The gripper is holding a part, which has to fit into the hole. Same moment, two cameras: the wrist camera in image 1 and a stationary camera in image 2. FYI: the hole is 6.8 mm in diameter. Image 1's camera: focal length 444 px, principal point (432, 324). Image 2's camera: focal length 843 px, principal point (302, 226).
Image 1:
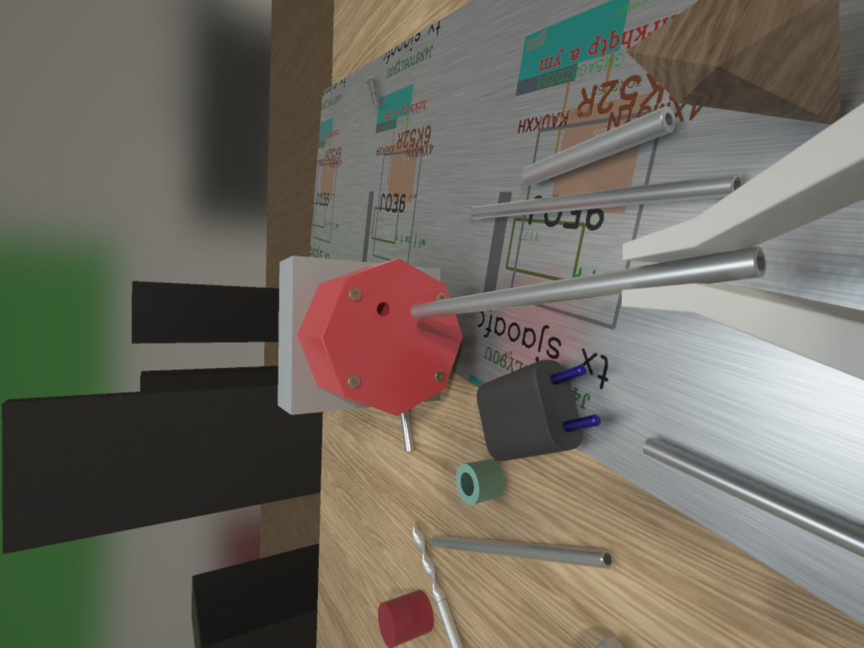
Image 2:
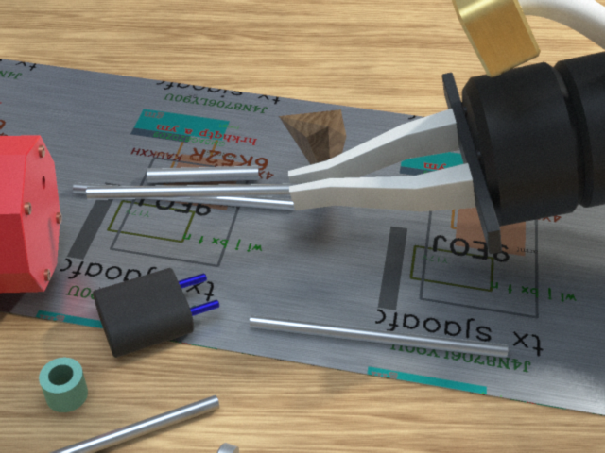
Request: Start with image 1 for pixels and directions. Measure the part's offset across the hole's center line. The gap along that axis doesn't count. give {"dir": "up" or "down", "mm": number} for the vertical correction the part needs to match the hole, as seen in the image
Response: {"dir": "up", "mm": 1.6}
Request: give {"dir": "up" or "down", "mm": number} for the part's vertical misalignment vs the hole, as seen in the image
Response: {"dir": "down", "mm": 1.6}
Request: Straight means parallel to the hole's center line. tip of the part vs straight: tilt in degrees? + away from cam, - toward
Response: -4.0°
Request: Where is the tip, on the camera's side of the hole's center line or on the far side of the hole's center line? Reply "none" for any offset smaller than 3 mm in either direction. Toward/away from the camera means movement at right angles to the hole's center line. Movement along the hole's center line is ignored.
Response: far side
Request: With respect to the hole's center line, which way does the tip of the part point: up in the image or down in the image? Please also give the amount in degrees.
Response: down, 3.5 degrees
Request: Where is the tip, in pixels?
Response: (416, 311)
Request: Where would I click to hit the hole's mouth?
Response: (383, 309)
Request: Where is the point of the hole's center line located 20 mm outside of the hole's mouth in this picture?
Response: (403, 308)
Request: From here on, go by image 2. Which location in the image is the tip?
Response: (87, 193)
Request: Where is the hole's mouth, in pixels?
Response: (43, 182)
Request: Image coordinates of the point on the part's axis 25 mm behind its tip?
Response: (138, 192)
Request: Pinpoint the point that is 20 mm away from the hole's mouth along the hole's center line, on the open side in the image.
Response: (85, 181)
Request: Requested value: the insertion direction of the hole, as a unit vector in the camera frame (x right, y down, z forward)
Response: [-1.00, 0.02, -0.06]
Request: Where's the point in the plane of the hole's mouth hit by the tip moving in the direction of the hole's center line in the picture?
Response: (45, 194)
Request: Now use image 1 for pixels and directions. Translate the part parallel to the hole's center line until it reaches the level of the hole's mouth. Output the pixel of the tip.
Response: (396, 312)
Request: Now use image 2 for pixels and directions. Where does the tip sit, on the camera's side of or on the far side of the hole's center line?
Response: far side
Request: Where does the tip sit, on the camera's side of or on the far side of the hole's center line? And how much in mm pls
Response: far side, 3.6 mm
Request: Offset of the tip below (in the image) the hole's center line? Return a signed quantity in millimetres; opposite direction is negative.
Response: 5.7
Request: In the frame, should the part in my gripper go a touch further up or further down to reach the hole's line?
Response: up
